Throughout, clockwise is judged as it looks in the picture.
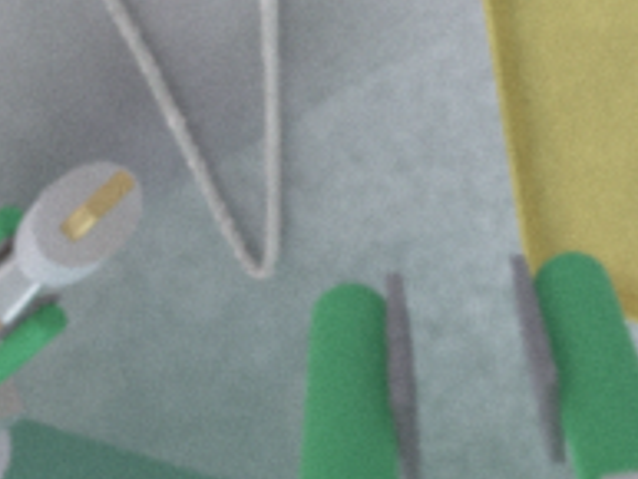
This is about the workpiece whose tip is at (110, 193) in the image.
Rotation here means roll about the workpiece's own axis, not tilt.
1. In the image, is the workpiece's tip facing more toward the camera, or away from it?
Toward
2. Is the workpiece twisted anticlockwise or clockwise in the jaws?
Anticlockwise
